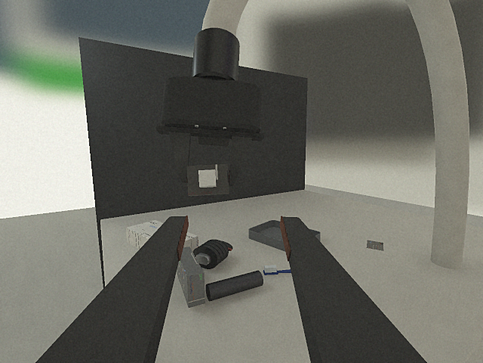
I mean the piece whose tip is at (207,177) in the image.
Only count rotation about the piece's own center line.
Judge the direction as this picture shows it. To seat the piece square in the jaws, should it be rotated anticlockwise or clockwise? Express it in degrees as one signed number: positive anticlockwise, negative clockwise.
-6.7
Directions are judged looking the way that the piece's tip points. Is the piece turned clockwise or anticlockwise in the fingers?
Clockwise
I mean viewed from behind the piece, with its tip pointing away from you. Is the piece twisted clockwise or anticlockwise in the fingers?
Clockwise
